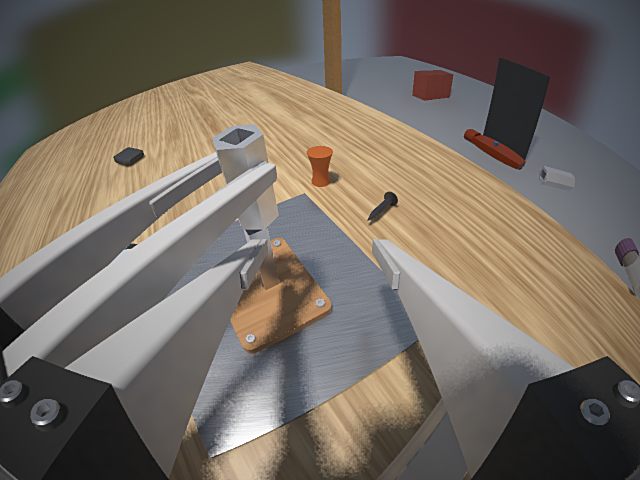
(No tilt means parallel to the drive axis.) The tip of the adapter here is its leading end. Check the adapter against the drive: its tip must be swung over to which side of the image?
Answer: Left
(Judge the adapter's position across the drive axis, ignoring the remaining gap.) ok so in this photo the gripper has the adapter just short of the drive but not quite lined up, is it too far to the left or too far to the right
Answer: too far to the right
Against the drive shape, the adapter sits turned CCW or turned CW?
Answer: CCW
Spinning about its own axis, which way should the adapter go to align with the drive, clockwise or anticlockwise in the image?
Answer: It should go clockwise.
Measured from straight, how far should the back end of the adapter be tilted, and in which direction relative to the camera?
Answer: 4°, away from the camera
